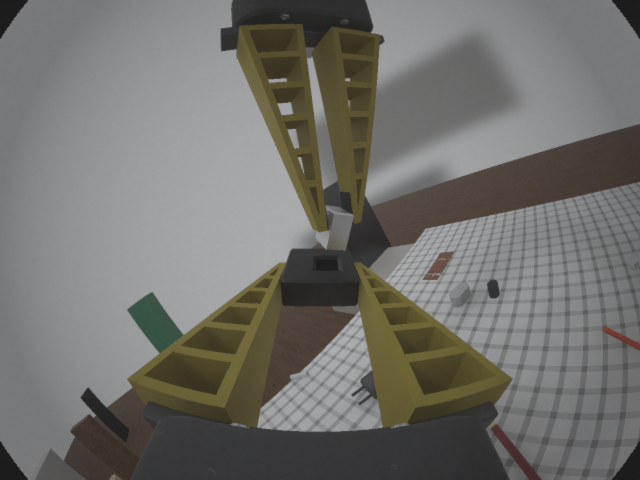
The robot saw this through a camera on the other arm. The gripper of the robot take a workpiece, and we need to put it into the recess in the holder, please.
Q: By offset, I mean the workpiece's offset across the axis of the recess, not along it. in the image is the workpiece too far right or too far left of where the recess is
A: too far right

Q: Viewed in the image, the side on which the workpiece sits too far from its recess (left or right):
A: Right

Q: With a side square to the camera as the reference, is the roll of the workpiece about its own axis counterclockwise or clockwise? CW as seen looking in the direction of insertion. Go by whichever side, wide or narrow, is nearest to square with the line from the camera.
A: counterclockwise

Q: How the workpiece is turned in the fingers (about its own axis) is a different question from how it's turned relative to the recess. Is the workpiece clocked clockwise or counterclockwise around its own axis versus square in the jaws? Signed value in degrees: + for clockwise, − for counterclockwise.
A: 1

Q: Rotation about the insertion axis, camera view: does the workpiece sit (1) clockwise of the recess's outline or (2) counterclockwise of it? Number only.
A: 2

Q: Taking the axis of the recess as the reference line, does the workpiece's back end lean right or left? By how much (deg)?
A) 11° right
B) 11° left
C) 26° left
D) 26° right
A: A

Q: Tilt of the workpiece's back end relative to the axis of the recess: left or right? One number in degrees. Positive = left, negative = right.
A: -11

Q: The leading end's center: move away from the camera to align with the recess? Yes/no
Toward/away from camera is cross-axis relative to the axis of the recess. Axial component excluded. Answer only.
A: no

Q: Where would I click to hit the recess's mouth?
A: [327, 262]

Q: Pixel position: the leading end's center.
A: [329, 245]

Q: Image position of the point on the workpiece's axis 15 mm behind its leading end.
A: [334, 221]

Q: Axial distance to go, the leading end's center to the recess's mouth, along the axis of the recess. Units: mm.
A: 10.2 mm

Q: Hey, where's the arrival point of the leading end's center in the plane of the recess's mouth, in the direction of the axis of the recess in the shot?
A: [329, 261]

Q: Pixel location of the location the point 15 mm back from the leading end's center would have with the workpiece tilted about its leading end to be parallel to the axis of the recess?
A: [329, 221]

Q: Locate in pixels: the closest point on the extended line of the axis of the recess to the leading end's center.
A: [327, 246]
